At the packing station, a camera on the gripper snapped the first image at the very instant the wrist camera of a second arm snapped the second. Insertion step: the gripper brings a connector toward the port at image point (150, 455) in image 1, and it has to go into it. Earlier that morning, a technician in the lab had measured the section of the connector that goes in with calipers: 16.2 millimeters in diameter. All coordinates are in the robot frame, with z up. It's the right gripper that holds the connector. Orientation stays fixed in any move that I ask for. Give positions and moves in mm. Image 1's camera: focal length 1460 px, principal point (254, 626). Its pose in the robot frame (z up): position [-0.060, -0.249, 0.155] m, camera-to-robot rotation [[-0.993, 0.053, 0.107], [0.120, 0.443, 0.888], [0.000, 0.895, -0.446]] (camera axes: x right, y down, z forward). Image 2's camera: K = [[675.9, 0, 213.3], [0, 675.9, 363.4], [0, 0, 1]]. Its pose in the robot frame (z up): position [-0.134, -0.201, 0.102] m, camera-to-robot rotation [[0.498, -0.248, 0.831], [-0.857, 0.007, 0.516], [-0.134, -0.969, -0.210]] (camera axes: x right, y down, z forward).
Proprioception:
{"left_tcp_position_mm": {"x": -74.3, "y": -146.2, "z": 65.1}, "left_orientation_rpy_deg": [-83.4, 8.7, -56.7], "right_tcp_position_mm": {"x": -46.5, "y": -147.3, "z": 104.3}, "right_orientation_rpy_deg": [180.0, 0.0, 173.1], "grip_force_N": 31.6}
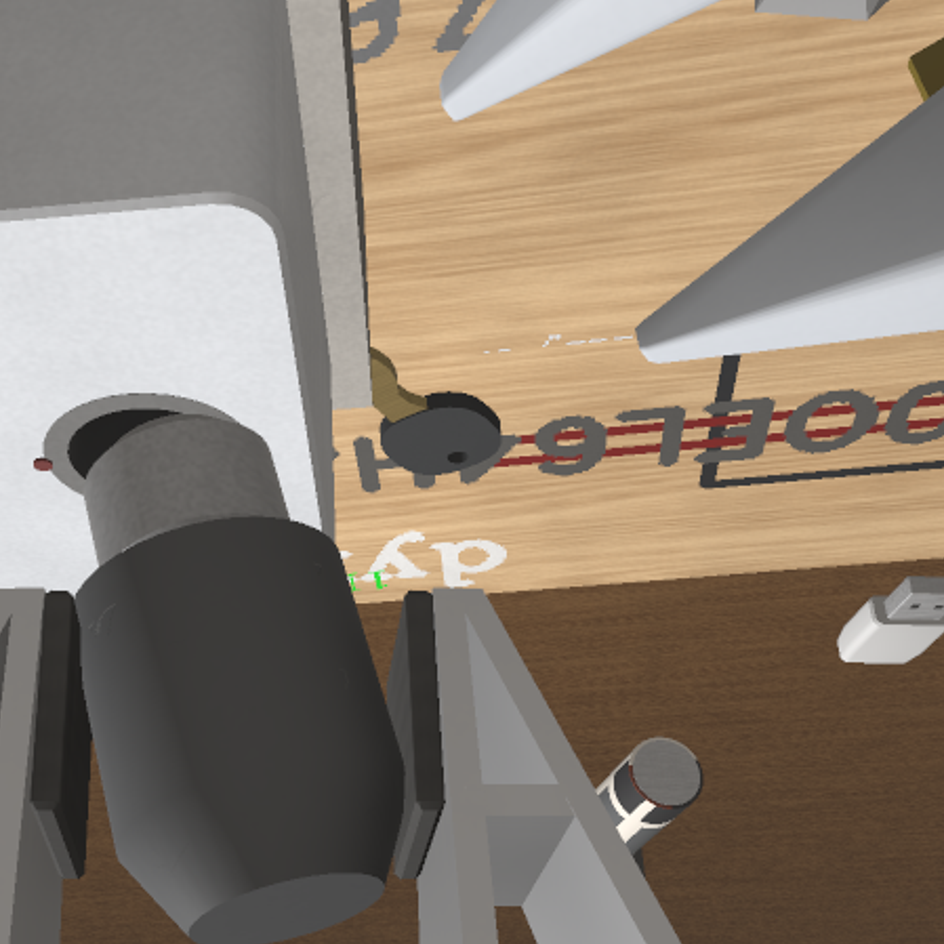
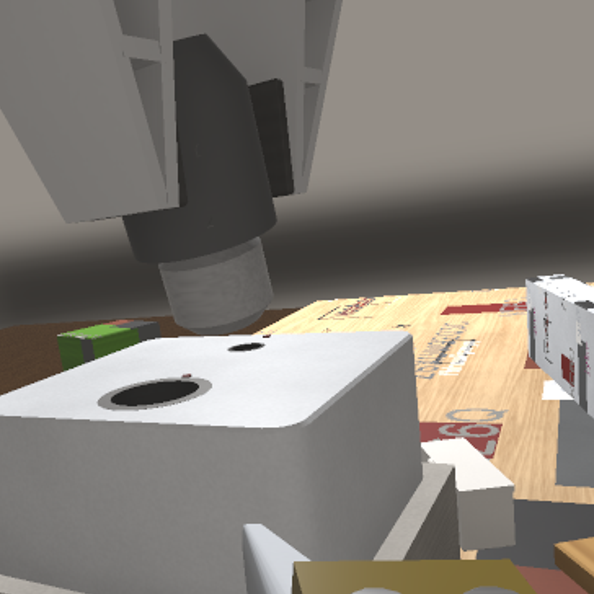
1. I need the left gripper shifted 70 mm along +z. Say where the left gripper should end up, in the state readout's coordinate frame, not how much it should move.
{"x": -74.3, "y": -146.2, "z": 135.1}
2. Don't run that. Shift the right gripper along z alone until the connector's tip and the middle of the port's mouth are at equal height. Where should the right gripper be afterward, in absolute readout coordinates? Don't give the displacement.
{"x": -46.5, "y": -147.3, "z": 90.0}
